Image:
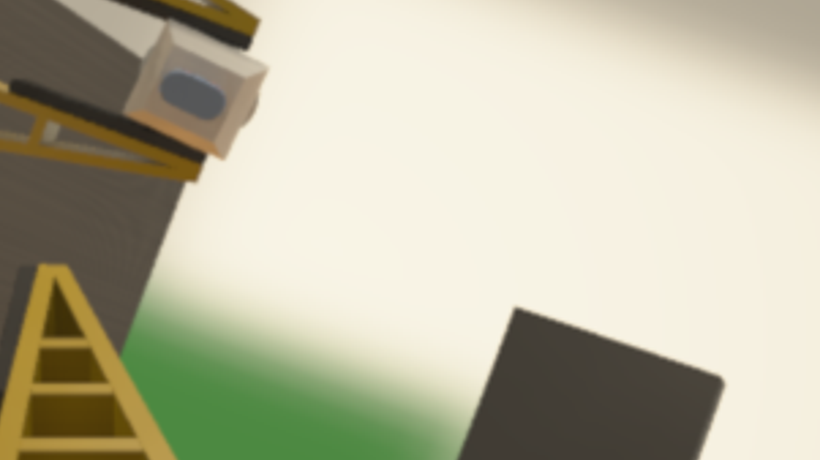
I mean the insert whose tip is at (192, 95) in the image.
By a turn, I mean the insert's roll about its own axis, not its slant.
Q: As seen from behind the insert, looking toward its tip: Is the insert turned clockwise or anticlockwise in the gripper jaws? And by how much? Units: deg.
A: 4 degrees anticlockwise
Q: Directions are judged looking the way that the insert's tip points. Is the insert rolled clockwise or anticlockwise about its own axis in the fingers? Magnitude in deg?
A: 4 degrees anticlockwise
